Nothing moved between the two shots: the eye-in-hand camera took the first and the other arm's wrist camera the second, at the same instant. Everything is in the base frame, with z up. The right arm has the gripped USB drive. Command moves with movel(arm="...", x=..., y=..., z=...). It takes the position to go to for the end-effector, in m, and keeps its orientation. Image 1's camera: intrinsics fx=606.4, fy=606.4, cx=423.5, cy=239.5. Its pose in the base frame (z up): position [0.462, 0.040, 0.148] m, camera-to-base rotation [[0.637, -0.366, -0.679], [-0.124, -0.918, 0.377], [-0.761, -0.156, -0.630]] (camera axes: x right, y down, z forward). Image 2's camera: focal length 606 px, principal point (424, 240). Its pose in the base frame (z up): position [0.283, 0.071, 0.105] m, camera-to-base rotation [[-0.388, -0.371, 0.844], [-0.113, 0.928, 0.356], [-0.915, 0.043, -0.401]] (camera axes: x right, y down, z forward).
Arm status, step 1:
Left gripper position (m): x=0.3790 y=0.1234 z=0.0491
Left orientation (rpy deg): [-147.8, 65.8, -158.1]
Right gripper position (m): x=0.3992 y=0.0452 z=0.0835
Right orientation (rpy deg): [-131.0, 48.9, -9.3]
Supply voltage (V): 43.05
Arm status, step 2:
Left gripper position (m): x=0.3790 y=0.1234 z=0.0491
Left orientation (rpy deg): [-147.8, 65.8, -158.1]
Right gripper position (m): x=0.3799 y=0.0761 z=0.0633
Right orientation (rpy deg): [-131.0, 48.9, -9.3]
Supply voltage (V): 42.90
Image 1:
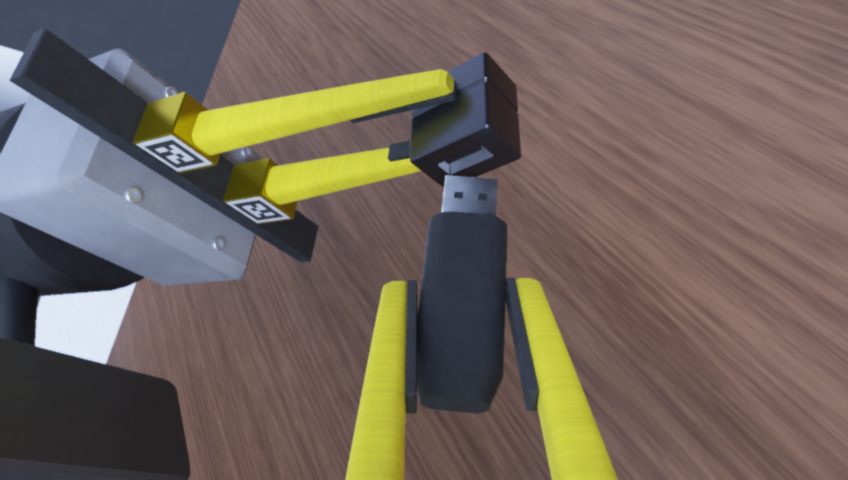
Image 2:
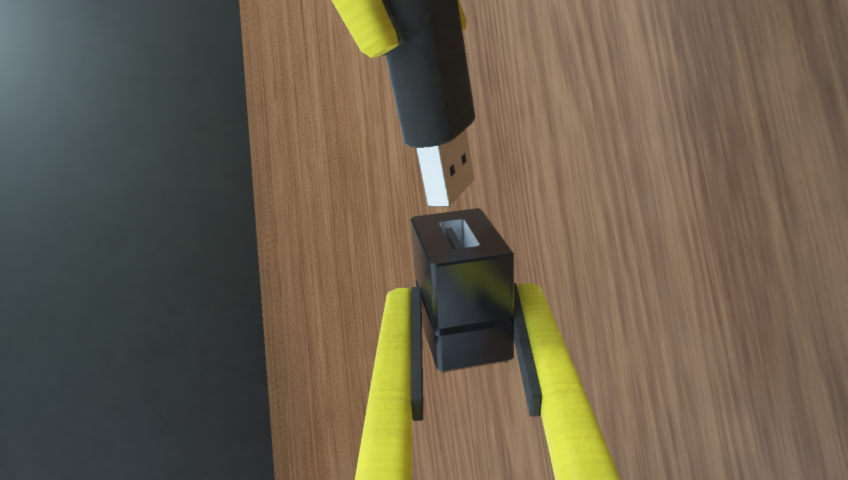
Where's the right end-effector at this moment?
x=0.3799 y=0.0761 z=0.0633
